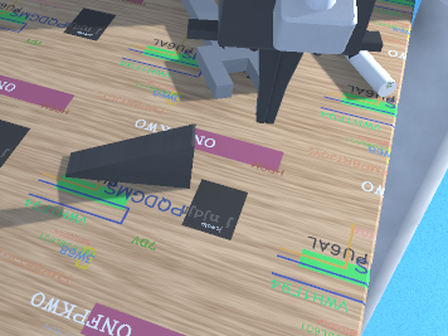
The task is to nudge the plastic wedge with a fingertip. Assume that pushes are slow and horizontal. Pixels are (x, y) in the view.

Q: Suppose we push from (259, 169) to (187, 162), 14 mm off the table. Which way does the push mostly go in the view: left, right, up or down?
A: left

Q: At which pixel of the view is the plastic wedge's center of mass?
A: (147, 159)

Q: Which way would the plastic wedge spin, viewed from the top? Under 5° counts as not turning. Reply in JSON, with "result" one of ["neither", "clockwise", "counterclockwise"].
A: {"result": "neither"}
